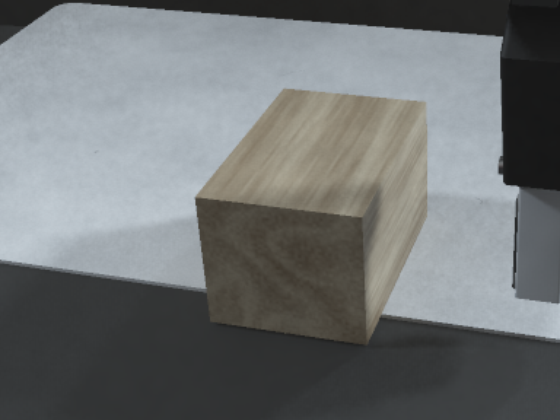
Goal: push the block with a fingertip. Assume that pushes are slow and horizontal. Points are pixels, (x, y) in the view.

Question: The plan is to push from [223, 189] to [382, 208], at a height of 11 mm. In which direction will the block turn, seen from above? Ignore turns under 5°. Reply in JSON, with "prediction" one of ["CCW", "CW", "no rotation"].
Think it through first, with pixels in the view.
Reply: In the view, it goes mostly right.
The center of mass is at [322, 207]. Projected to the push's height, it's at [324, 235].
The push's line passes above the center of mass.
Pushing right, above the center of mass, turns it clockwise.
Answer: {"prediction": "CW"}
